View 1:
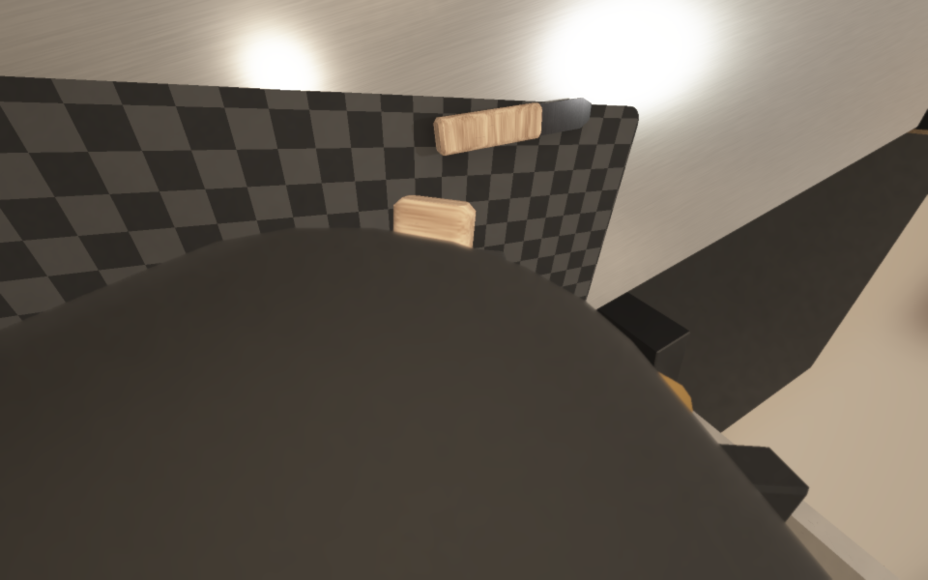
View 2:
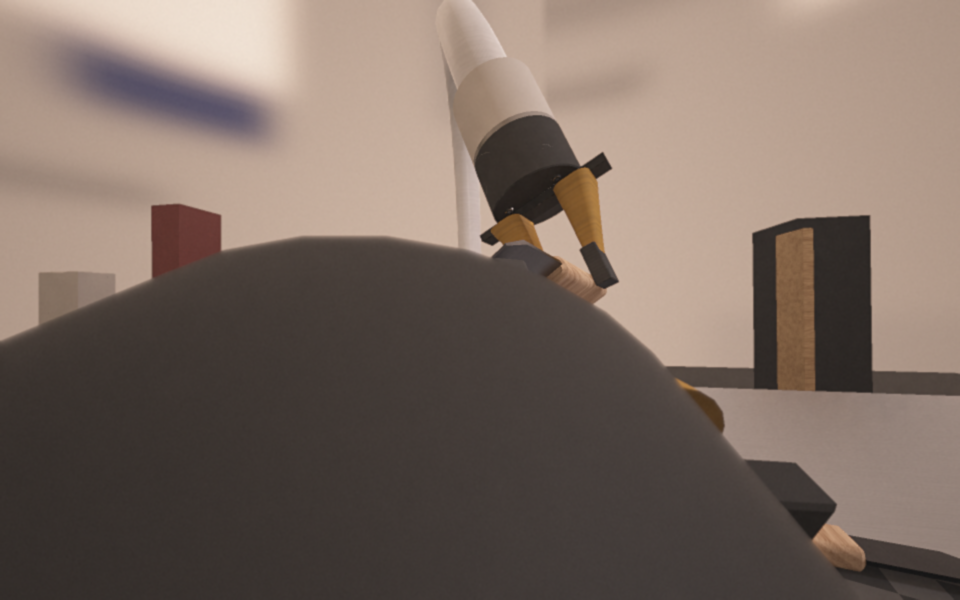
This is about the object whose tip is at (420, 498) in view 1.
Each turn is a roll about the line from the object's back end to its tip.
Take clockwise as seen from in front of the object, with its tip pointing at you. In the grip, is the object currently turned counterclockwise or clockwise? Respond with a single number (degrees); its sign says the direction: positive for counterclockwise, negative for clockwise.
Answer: 13

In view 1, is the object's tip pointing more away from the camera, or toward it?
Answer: away

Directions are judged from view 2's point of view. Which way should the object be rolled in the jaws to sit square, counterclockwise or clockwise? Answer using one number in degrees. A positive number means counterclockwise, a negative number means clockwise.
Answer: -13

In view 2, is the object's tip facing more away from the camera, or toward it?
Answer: toward

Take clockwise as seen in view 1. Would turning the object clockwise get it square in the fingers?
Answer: no
